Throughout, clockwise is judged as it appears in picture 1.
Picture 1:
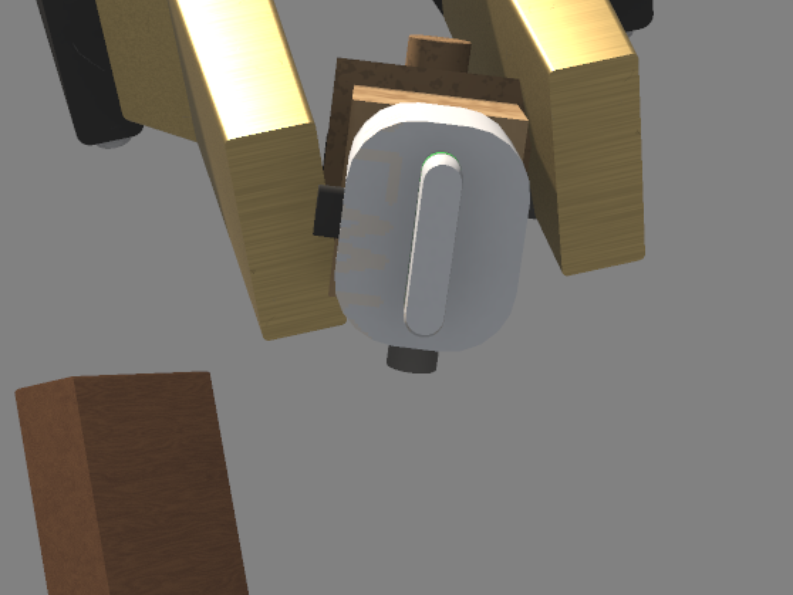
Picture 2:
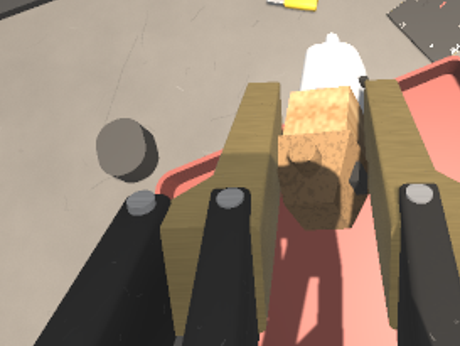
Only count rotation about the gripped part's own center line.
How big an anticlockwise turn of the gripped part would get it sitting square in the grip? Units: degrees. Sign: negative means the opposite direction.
18

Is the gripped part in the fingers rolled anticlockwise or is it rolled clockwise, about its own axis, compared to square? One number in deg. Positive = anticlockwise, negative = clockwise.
-18
